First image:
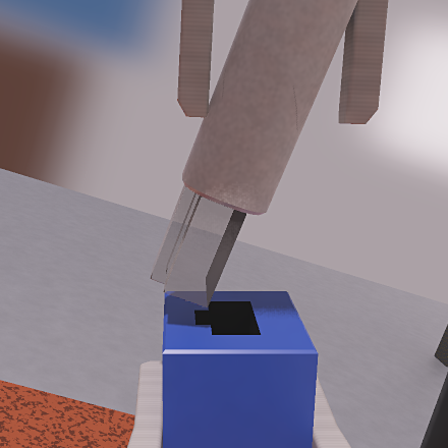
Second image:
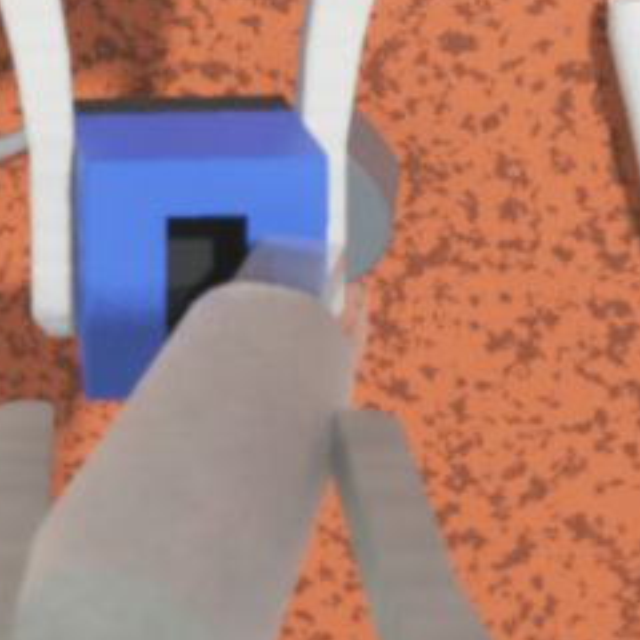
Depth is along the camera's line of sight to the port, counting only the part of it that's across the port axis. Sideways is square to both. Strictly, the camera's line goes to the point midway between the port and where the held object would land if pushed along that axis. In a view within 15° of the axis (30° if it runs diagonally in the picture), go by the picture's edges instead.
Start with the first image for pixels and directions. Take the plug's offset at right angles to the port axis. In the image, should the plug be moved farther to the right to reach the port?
Yes

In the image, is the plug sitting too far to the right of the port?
No

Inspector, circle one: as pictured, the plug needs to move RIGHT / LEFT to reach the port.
Right

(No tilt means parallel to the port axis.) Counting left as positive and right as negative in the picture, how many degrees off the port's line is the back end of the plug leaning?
-21°

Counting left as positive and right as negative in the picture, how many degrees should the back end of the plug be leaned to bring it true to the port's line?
21°
